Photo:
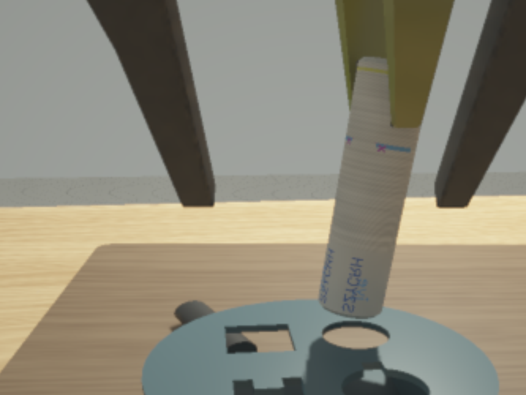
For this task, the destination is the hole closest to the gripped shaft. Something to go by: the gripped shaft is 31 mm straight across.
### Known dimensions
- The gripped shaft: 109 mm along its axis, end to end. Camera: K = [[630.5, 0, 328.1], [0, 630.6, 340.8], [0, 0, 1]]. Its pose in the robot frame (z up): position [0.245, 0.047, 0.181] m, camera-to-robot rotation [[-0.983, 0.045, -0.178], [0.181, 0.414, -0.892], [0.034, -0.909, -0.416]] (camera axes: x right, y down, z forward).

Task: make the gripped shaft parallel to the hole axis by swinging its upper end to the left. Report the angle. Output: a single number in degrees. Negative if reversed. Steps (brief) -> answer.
Bottom at [349, 308]
50 mm back along its center line: [369, 204]
If it were straight, that would be at [354, 203]
The difference has a component of 14.7 px to the right
At about 2.25 px/mm, that's 14.7 / 2.25 = 6.5 mm
Its upper end leans asin(6.5 / 50) = 7° that way, so its bottom points to the left
=> 7

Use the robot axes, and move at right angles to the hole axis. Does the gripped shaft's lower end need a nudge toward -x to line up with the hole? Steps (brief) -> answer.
Move to the right ≈ 3.9 mm, along [-0.97, 0.24, 0.00]
Move away from the viewer ≈ 2.1 mm, along [-0.24, -0.97, 0.00]
x: 3.9 × -0.97 + 2.1 × -0.24 = -4.3 mm
=> Yes

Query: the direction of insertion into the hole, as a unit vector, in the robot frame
[0.00, 0.00, -1.00]

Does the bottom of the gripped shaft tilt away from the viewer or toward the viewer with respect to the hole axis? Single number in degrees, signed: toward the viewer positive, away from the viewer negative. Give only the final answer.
3

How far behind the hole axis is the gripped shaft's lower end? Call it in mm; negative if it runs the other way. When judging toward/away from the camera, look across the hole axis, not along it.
-2.1

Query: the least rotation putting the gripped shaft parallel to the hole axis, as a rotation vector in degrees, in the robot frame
[-2, 8, 0]

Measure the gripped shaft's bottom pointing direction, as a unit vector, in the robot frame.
[0.14, 0.03, -0.99]
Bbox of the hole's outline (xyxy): [321, 320, 389, 348]
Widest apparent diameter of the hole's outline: 68 px
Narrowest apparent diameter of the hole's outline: 27 px
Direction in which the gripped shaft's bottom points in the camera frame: [-0.17, 0.92, 0.36]
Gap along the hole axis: 13.8 mm
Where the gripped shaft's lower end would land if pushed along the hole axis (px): [347, 335]
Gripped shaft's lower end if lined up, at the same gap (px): [357, 307]
